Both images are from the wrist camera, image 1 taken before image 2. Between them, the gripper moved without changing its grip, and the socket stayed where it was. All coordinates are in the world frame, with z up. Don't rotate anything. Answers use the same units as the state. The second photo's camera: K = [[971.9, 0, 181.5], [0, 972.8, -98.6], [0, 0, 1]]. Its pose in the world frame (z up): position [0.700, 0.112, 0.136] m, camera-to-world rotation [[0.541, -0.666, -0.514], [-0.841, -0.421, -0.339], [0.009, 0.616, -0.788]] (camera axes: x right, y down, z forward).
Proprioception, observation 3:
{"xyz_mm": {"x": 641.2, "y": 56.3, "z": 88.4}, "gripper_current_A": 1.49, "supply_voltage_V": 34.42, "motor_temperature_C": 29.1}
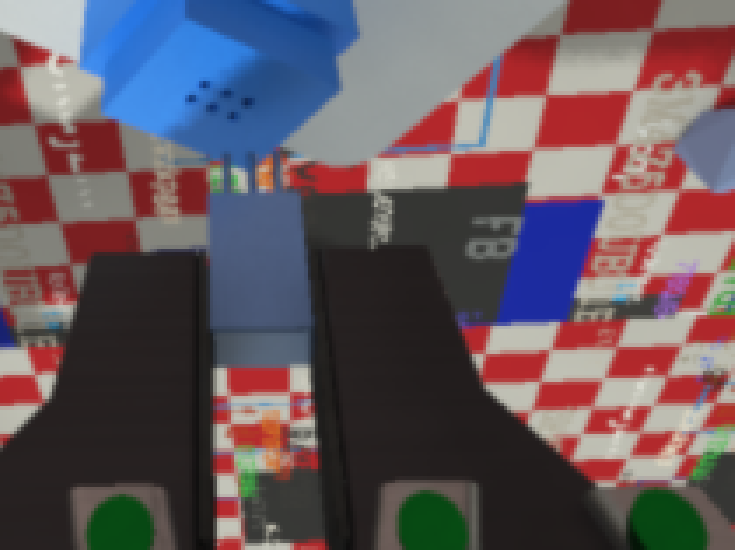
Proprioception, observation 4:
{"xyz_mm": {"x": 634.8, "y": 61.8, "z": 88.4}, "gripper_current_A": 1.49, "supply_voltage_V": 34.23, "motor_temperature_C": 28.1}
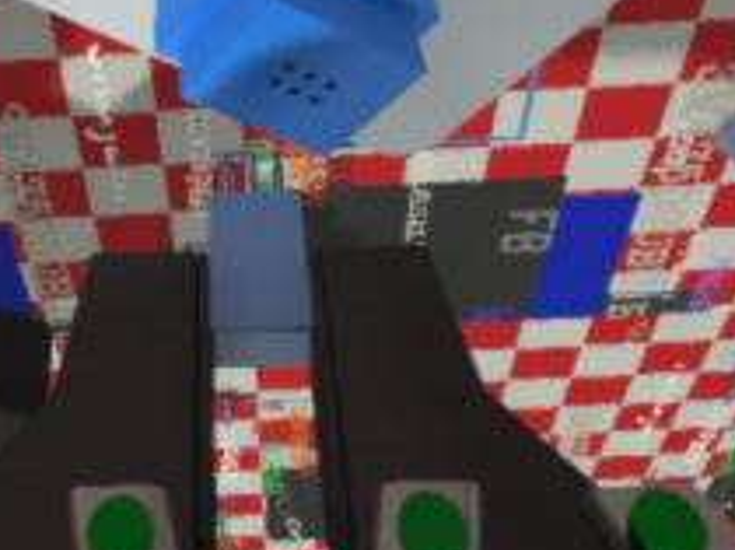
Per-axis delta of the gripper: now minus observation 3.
{"x": -6.4, "y": 5.5, "z": 0.0}
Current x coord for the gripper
634.8
